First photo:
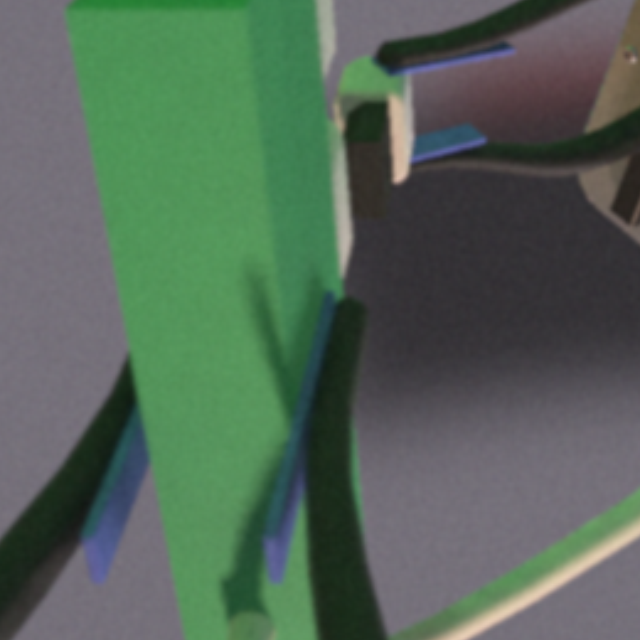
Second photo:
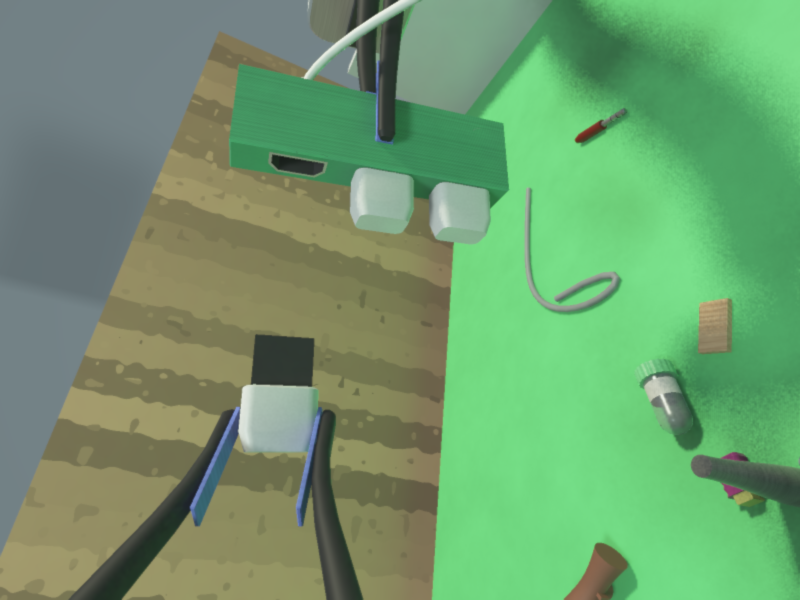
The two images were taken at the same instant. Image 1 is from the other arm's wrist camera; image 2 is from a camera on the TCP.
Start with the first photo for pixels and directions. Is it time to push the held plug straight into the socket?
Yes. It's lined up and straight, so slide it straight in.
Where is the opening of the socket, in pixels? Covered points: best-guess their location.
(301, 428)
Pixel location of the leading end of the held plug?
(361, 181)
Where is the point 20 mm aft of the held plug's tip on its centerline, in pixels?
(373, 130)
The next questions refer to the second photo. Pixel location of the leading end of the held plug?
(284, 339)
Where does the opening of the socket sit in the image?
(297, 165)
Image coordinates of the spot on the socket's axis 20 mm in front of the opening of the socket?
(293, 212)
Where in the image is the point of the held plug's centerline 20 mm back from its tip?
(279, 399)
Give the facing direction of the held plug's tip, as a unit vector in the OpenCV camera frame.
[-0.01, -0.95, 0.32]
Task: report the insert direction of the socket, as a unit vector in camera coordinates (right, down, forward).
[0.00, -0.95, 0.32]
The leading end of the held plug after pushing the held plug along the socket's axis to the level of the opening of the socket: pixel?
(297, 165)
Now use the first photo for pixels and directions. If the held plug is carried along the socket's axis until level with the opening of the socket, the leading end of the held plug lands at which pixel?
(301, 428)
